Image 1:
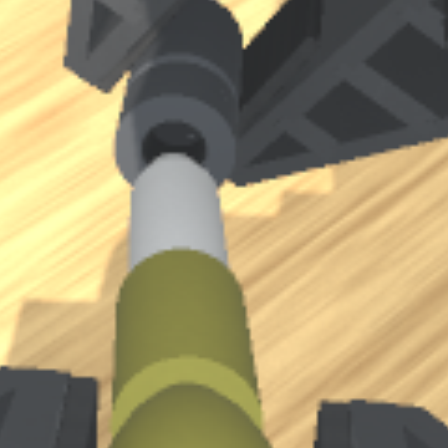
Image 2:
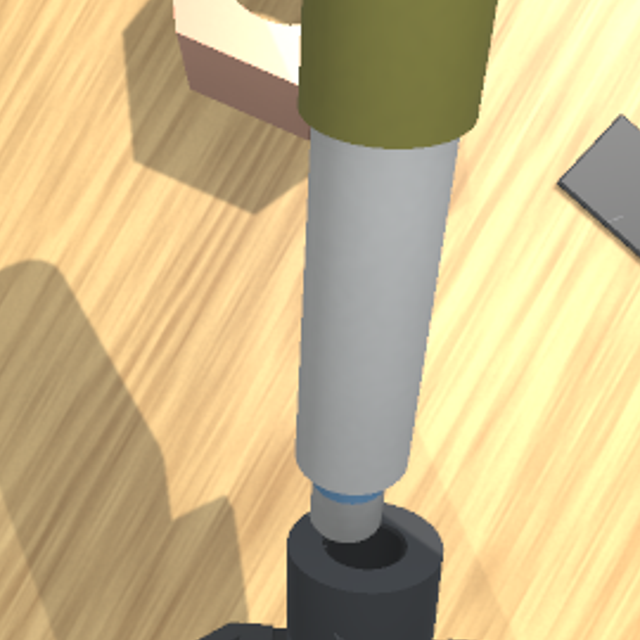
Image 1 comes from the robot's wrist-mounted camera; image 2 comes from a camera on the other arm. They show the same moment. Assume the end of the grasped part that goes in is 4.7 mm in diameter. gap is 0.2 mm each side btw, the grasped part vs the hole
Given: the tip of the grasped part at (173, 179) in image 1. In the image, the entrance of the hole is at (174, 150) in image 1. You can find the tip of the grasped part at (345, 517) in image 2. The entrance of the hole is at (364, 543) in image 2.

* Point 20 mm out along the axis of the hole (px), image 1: (155, 278)
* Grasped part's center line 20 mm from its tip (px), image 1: (178, 265)
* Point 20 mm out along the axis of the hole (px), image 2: (383, 246)
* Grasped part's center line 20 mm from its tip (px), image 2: (372, 255)
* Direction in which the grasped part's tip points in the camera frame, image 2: [-0.01, 0.72, 0.69]
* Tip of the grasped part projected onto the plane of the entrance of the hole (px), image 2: (344, 525)
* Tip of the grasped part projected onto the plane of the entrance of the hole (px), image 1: (174, 176)
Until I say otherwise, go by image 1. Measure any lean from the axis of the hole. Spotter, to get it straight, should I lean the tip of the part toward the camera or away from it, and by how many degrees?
Toward the camera, 11°
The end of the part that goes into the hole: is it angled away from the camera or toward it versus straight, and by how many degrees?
Away from the camera, 11°
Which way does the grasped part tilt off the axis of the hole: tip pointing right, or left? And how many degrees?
3° left
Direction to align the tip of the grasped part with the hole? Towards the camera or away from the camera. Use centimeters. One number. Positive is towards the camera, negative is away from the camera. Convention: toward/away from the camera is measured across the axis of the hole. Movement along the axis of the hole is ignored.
+0.24
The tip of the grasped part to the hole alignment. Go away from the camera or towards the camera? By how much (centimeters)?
0.24 cm towards
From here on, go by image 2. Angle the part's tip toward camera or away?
toward
